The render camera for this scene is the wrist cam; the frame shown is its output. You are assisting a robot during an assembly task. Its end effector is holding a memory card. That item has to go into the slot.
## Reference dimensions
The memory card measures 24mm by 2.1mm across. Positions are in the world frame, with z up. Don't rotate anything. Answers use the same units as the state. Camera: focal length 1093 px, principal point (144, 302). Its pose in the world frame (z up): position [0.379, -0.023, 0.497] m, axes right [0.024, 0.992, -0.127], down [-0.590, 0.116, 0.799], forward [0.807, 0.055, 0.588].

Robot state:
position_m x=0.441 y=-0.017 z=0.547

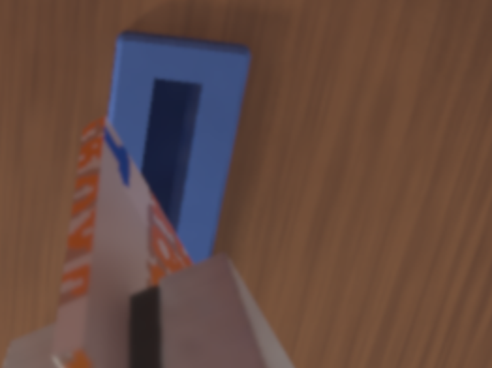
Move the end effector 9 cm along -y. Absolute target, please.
x=0.441 y=-0.107 z=0.547
